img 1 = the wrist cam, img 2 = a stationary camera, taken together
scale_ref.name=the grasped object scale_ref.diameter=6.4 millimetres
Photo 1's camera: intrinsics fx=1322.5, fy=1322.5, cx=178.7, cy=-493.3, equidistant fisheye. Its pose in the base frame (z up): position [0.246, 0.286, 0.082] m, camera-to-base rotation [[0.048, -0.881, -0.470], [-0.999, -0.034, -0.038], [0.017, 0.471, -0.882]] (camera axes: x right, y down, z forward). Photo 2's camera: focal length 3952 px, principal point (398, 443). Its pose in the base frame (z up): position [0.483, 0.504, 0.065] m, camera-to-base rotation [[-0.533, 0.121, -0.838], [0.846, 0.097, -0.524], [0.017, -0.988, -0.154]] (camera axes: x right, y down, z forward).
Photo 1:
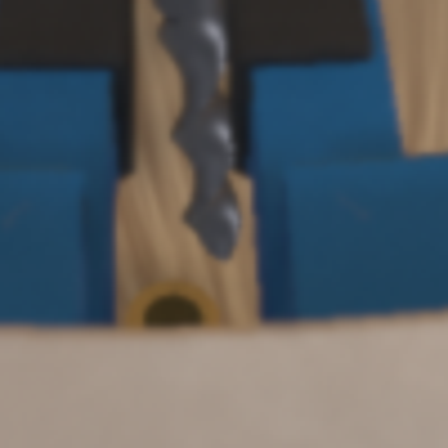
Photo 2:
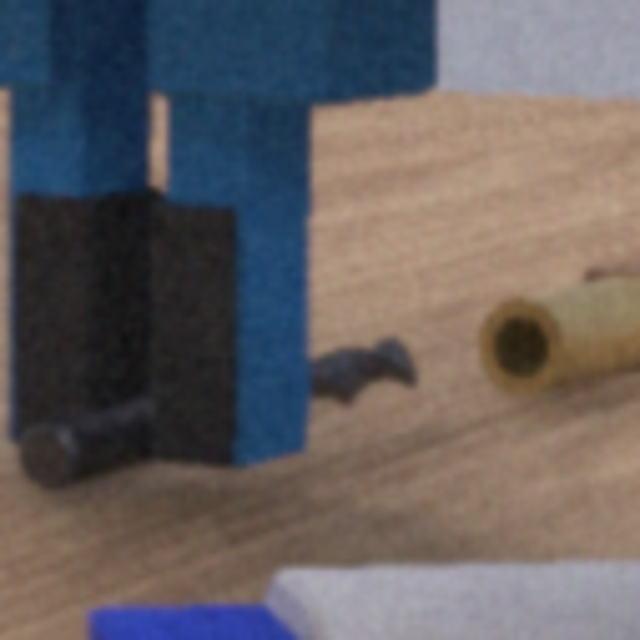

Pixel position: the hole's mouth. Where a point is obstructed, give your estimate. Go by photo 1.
(173, 319)
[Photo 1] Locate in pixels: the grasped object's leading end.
(213, 240)
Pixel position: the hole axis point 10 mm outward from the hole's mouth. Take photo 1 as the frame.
(171, 282)
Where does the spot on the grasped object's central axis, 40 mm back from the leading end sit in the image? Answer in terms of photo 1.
(189, 17)
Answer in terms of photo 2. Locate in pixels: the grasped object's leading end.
(401, 363)
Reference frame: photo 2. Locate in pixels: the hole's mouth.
(521, 347)
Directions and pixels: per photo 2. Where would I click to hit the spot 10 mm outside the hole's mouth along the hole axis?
(480, 356)
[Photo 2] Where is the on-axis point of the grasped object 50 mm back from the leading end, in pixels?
(185, 420)
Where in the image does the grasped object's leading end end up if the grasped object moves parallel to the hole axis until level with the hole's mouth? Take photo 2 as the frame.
(484, 344)
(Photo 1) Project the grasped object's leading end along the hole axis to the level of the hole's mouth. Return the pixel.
(212, 318)
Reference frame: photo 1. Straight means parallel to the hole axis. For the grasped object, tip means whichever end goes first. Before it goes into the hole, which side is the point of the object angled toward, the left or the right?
It's angled toward the right.
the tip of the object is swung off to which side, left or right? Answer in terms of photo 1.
right
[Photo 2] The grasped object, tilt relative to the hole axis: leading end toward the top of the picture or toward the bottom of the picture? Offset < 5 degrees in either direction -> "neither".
neither
